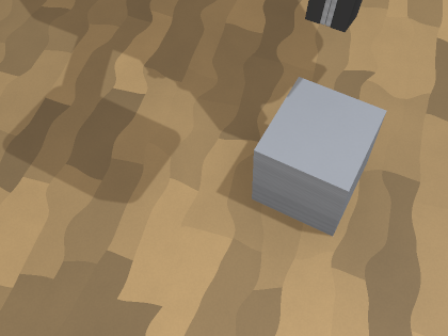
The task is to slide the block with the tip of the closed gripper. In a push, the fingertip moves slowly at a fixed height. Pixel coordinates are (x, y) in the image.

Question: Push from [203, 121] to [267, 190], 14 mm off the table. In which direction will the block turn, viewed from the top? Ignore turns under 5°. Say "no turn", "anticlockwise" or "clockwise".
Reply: anticlockwise
